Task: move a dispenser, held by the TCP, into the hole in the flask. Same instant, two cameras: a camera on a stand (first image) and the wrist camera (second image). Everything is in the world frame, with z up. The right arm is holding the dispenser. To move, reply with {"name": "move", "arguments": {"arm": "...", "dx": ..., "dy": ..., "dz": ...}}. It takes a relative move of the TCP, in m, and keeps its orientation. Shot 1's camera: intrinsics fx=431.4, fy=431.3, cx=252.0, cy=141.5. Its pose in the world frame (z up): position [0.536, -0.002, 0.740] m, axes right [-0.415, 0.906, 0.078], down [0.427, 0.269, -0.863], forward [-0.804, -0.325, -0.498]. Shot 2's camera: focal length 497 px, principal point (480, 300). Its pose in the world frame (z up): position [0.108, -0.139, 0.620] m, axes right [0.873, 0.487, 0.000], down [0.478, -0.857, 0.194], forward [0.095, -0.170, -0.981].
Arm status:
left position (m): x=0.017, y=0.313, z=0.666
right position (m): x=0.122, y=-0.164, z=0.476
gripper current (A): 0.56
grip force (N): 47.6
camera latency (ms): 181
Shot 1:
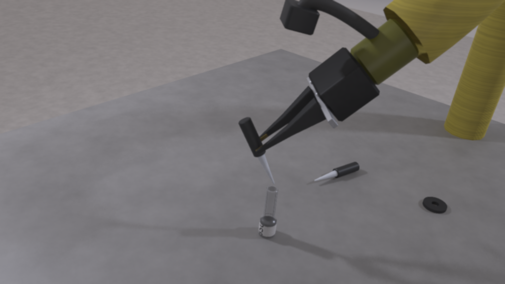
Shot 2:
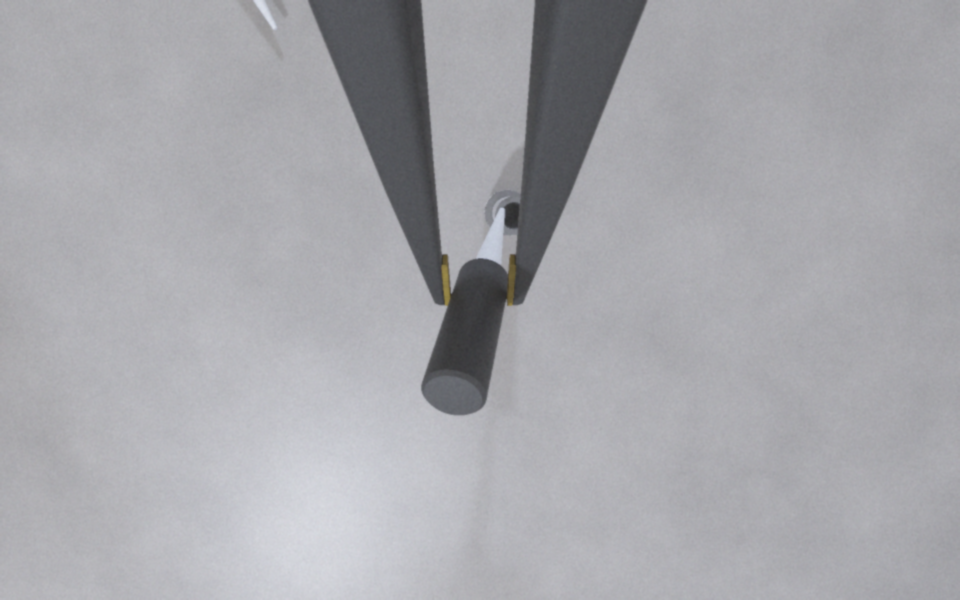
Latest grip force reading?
47.6 N
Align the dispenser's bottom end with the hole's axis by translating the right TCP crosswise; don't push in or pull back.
{"name": "move", "arguments": {"arm": "right", "dx": 0.005, "dy": 0.000, "dz": 0.000}}
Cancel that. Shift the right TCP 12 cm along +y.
{"name": "move", "arguments": {"arm": "right", "dx": 0.000, "dy": 0.120, "dz": 0.000}}
